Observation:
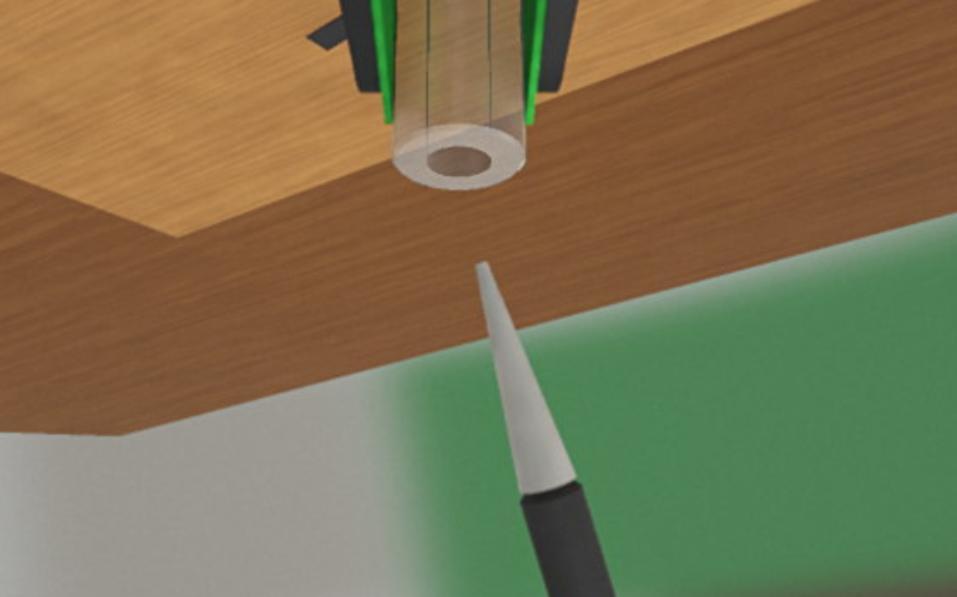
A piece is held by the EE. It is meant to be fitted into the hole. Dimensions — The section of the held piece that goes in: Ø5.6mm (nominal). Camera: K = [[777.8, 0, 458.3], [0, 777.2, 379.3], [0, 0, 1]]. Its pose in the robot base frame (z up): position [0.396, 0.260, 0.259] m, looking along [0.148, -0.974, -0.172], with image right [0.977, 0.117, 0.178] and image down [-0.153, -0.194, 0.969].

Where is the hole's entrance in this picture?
(458, 162)
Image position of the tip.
(481, 263)
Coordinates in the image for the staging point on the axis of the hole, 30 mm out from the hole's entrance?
(458, 472)
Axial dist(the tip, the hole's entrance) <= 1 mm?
no
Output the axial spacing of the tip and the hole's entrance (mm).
10.1 mm
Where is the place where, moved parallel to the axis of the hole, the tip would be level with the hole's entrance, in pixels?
(480, 165)
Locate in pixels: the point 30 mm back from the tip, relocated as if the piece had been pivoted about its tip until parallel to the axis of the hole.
(482, 589)
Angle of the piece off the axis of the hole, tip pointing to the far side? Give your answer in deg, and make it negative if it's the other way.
-14
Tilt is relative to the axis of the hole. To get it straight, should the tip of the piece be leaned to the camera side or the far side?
Lean it 14° to the far side.
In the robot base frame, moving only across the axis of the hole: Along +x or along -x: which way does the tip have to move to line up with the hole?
-x
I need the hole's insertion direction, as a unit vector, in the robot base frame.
[0.18, 0.00, -0.98]
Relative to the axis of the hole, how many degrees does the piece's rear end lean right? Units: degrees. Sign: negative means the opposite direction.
+17
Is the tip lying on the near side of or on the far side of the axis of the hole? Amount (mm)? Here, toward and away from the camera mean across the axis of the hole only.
far side, 0.6 mm
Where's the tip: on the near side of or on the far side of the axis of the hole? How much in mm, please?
far side, 0.6 mm
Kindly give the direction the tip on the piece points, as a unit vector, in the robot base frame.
[-0.14, 0.18, -0.97]
